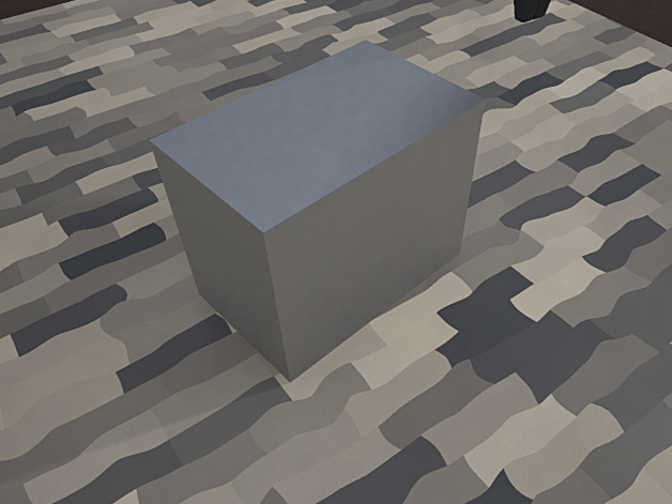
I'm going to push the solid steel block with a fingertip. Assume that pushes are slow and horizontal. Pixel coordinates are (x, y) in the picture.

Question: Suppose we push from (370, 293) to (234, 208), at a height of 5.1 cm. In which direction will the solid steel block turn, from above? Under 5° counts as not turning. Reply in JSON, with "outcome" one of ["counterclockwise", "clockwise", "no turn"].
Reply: {"outcome": "clockwise"}
